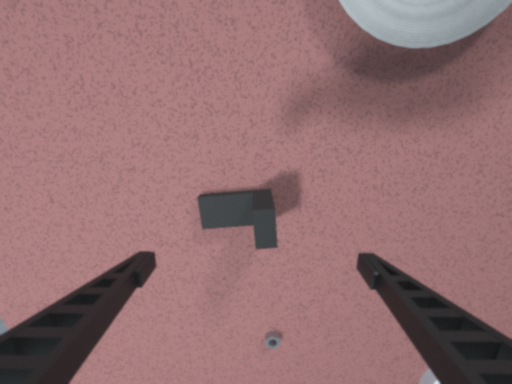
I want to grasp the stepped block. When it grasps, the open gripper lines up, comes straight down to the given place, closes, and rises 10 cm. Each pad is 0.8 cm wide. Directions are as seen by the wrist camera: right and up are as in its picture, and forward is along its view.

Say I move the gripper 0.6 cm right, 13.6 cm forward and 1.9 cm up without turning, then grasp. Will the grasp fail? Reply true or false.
false

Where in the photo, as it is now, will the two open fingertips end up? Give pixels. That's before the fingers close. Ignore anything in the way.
(217, 203) and (307, 204)

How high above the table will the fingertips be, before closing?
3.6 cm
